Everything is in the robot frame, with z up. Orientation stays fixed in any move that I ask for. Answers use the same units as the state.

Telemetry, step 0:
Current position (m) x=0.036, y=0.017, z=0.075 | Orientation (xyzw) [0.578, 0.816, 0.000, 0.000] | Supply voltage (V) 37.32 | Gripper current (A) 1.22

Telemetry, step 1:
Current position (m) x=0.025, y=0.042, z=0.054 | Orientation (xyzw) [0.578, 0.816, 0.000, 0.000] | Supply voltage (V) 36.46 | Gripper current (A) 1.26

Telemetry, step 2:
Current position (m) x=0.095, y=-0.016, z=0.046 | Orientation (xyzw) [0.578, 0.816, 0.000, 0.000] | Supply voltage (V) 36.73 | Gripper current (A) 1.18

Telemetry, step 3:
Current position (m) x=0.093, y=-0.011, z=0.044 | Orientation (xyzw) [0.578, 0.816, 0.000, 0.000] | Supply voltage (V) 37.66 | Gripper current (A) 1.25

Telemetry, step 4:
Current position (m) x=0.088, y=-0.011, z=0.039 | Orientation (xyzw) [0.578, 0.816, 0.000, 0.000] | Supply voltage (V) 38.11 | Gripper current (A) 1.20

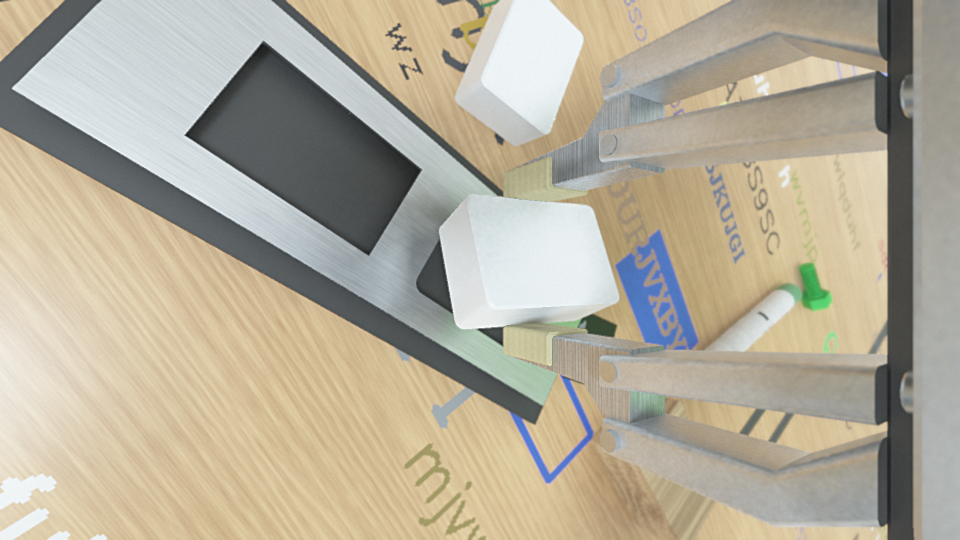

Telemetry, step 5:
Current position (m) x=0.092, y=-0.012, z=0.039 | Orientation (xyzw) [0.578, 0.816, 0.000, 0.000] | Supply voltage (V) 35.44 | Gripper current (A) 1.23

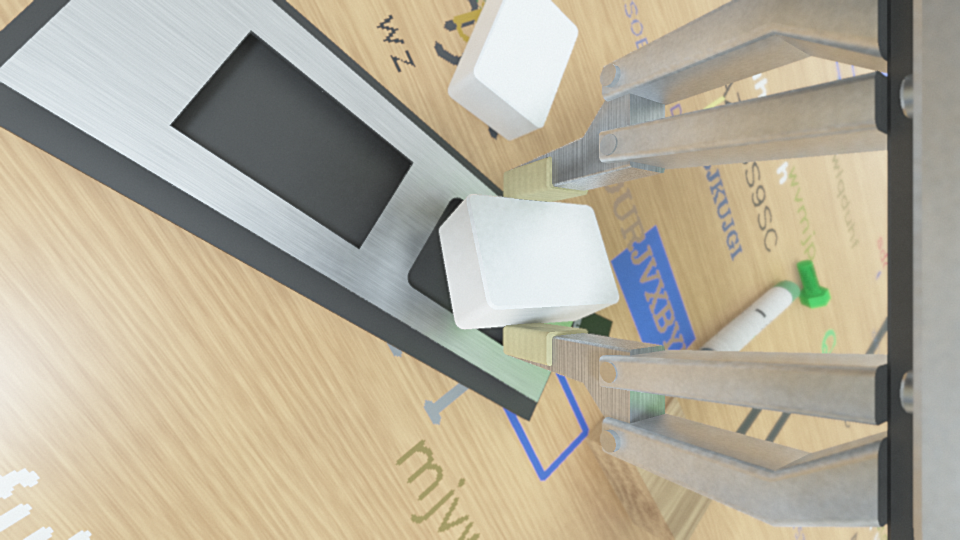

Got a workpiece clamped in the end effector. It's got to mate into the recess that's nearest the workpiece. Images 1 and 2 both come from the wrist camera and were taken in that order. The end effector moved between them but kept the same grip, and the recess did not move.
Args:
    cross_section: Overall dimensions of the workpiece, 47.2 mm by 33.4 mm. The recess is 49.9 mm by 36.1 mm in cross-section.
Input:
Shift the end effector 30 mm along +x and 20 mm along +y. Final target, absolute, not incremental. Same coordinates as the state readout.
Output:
x=0.122, y=0.008, z=0.039
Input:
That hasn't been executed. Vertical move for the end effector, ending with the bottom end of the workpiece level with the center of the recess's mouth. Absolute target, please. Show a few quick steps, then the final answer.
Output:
Now at x=0.092, y=-0.012, z=0.039
Move by x=0.000, y=0.000, z=-0.019
x: 0.092 + 0.000 = 0.092
y: -0.012 + 0.000 = -0.012
z: 0.039 - 0.019 = 0.020
Answer: x=0.092, y=-0.012, z=0.020
